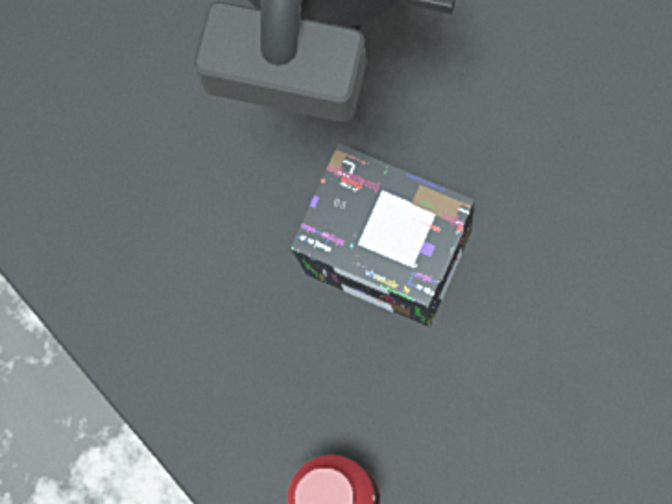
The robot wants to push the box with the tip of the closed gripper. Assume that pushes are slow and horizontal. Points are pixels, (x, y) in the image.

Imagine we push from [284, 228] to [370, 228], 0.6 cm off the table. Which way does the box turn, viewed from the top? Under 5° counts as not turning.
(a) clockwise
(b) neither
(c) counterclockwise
a
